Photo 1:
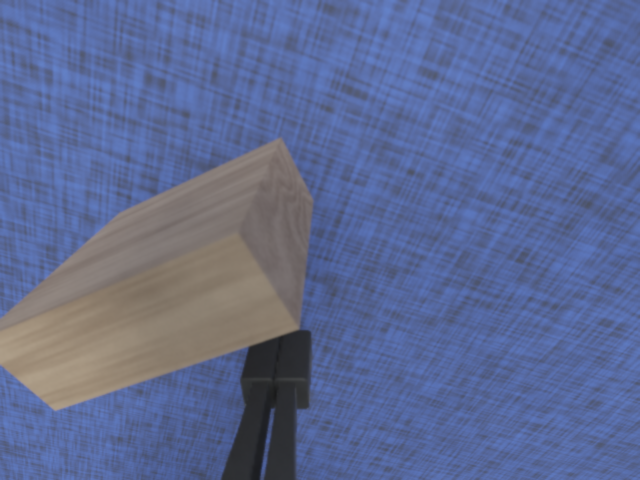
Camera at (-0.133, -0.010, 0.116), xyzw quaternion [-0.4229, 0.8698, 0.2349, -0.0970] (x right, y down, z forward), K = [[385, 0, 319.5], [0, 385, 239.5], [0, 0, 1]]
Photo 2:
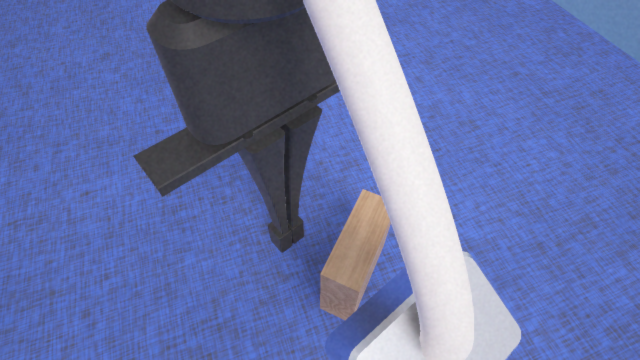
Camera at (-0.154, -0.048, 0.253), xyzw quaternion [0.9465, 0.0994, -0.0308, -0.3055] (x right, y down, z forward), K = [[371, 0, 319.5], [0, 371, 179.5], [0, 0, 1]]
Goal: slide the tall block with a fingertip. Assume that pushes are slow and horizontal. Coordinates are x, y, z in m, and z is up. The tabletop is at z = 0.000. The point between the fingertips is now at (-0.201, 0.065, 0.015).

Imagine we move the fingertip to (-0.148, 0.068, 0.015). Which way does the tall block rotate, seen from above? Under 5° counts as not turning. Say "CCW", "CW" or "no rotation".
CW
